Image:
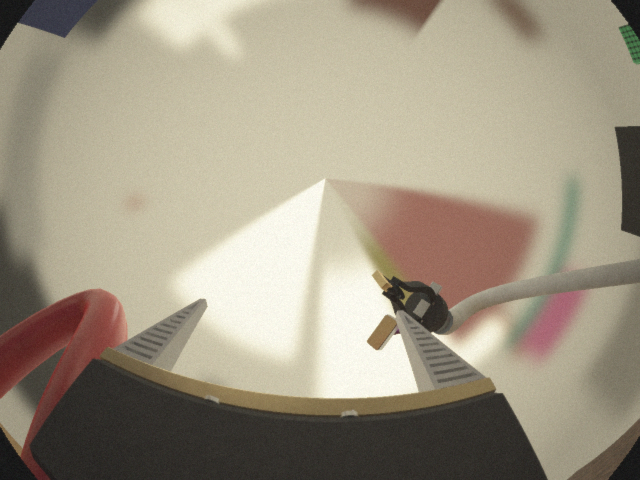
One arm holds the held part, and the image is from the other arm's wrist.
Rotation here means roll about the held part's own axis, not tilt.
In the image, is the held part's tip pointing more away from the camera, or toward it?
toward
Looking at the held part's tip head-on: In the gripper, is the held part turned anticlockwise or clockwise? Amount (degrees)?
clockwise, 15.9 degrees
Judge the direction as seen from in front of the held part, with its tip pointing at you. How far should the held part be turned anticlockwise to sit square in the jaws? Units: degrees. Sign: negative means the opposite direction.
15.9
